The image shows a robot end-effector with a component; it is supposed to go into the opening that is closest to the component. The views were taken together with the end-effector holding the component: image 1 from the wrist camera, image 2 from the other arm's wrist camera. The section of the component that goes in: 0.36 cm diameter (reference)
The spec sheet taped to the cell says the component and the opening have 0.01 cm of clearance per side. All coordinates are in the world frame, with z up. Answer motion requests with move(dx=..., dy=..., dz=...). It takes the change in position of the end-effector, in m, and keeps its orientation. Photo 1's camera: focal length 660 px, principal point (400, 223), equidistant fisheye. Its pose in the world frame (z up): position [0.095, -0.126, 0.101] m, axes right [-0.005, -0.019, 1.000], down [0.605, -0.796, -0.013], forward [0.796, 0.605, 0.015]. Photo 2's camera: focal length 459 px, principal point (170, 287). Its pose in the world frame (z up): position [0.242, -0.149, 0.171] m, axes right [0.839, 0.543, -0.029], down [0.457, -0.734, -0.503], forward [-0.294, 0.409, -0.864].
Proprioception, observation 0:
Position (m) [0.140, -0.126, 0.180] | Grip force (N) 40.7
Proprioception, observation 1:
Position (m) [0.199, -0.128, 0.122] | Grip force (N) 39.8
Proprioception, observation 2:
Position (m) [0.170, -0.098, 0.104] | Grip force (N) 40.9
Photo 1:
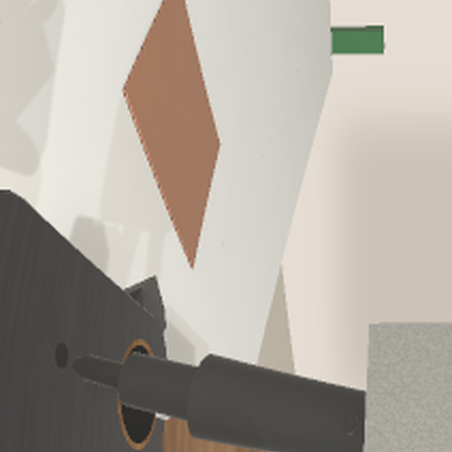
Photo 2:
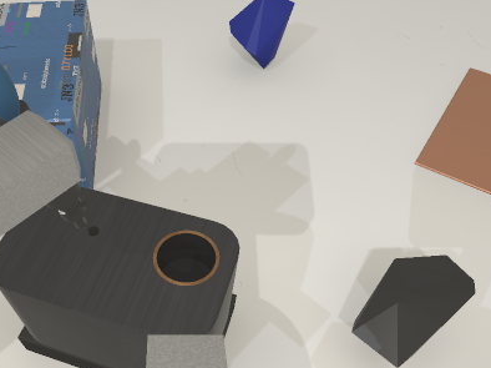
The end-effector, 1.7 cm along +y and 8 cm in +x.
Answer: move(dx=0.080, dy=0.017, dz=0.000)
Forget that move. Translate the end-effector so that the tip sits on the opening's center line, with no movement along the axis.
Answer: move(dx=0.002, dy=0.002, dz=0.000)
